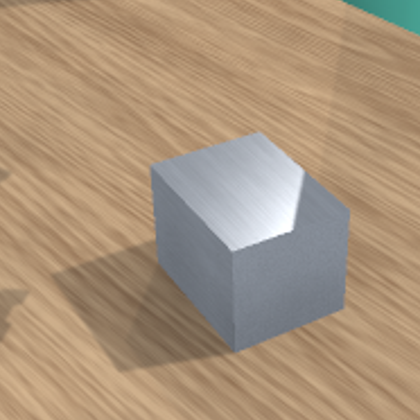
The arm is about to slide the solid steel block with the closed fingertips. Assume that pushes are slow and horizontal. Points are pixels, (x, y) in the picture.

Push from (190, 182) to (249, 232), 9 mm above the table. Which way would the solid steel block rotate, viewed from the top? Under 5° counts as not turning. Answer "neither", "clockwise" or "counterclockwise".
clockwise
